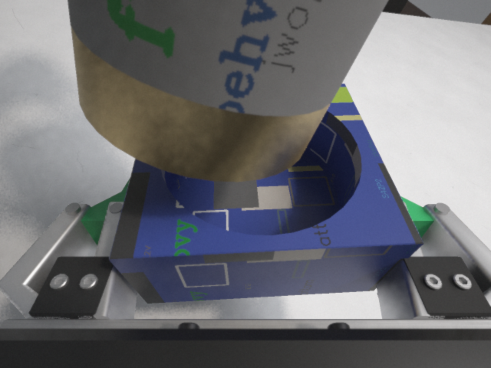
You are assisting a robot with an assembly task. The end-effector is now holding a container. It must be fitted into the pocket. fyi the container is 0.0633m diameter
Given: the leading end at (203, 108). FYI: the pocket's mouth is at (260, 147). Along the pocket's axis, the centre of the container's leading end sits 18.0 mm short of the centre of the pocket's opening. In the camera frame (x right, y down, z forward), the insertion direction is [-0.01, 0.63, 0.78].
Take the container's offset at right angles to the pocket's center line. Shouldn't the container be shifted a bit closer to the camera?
No

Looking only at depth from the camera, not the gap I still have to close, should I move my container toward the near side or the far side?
Toward the far side.

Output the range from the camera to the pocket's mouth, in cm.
10.0 cm

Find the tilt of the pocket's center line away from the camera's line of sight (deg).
46.1

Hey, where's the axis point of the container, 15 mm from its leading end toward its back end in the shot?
(214, 58)

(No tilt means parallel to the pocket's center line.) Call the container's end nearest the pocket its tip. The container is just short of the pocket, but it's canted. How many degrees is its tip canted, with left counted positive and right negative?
+16.7°

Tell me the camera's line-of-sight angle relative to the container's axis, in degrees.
59.7

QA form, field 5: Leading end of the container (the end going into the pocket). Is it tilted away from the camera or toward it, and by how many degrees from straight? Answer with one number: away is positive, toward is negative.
-6.4°

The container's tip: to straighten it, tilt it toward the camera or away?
Away, by 6.4°.

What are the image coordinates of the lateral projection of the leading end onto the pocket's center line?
(263, 103)

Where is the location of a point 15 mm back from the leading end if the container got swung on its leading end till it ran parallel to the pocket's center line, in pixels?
(197, 59)

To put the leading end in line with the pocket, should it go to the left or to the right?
Right

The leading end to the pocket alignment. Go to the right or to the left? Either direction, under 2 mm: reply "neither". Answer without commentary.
Right

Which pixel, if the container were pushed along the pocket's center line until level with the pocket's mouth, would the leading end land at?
(209, 152)

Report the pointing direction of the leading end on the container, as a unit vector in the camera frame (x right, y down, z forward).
[-0.29, 0.69, 0.66]

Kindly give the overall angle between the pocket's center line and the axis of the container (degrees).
17.8
